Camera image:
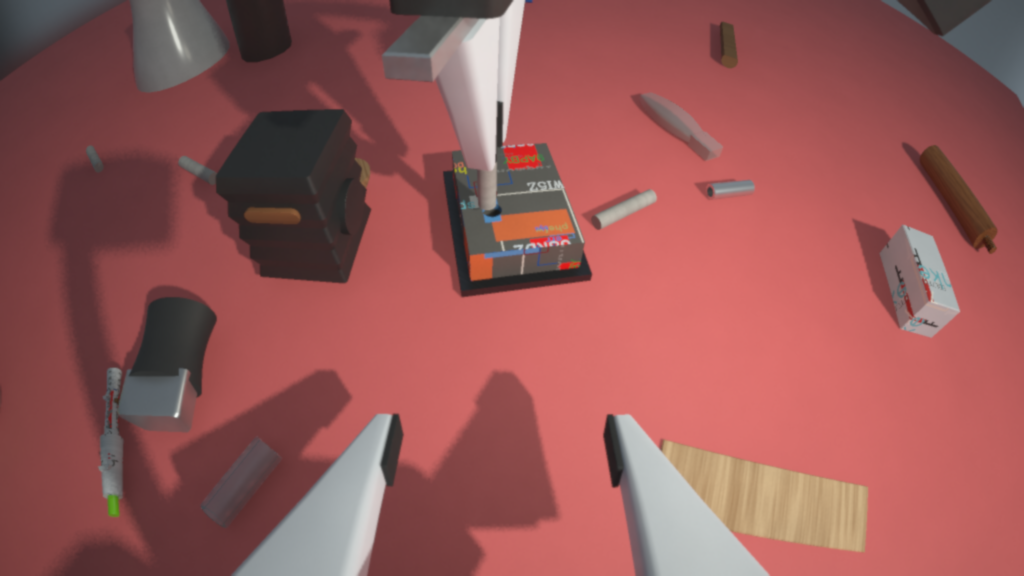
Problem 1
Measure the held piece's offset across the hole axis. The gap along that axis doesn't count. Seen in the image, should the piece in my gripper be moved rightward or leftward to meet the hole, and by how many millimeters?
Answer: Rightward, 2 mm
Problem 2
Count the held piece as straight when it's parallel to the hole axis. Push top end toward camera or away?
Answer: away
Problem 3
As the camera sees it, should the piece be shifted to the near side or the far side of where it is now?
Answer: the far side
